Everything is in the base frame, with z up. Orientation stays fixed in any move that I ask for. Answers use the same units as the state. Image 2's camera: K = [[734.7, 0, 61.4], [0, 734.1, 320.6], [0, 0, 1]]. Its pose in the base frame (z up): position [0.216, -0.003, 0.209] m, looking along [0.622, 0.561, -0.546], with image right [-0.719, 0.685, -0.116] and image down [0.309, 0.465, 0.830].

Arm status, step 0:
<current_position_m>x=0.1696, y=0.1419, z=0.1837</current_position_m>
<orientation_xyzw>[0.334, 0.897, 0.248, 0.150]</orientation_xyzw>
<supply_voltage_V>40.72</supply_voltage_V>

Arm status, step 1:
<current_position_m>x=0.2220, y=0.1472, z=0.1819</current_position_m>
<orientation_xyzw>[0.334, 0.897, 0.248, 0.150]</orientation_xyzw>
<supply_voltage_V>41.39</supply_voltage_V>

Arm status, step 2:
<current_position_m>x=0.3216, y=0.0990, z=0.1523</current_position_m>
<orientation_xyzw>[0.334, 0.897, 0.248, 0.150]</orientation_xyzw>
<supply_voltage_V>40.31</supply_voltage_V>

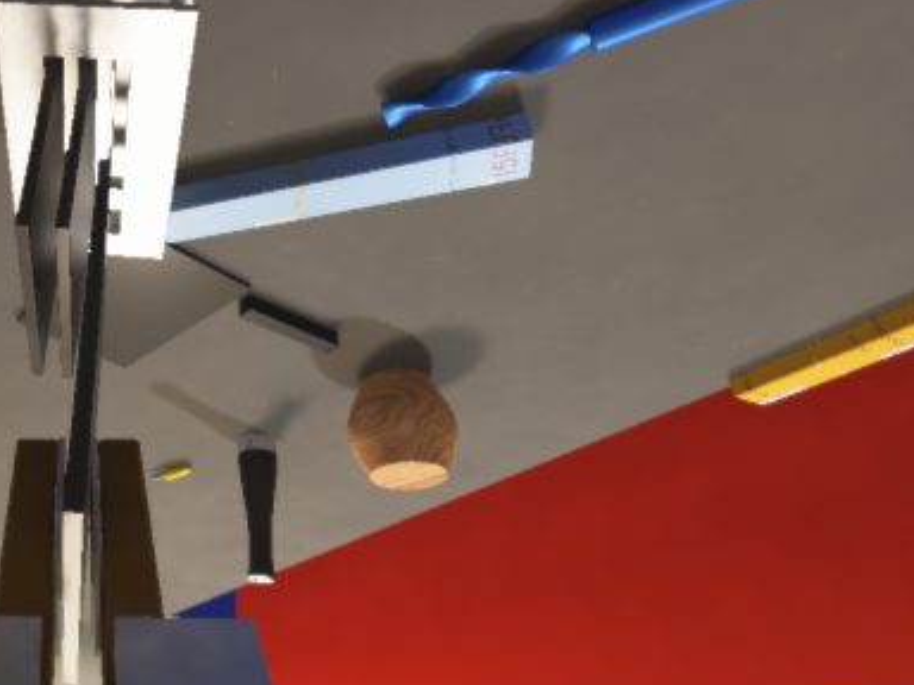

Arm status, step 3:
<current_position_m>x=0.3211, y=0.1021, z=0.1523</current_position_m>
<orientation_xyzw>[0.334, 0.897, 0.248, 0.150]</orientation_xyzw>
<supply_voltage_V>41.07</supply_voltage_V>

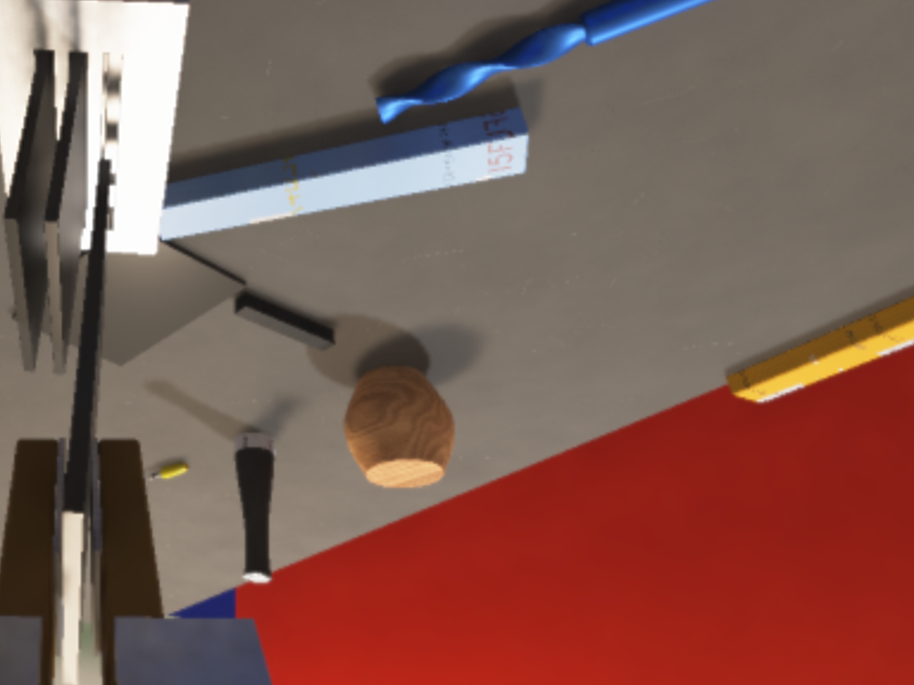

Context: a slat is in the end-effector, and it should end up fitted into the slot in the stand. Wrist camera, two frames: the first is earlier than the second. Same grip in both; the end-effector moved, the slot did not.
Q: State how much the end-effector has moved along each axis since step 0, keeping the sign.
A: x=0.1515, y=-0.0398, z=-0.0314
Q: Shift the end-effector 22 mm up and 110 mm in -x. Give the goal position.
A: x=0.2111, y=0.1021, z=0.1743
